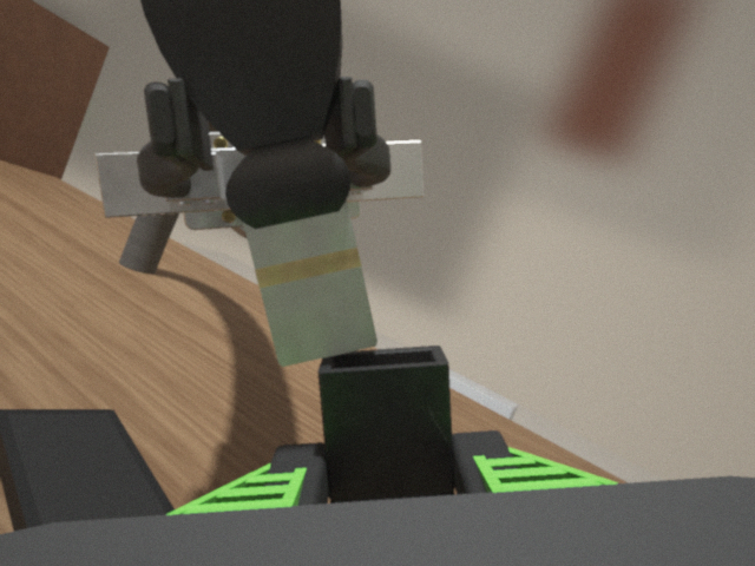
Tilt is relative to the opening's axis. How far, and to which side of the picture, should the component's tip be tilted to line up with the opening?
8° to the left
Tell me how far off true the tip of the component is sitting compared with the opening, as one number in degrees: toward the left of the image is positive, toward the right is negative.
-8°
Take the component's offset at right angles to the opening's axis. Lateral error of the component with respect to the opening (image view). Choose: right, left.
Left
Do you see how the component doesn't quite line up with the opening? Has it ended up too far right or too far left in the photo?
It's ended up too far left.
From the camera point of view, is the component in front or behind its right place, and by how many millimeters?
Behind, 2 mm
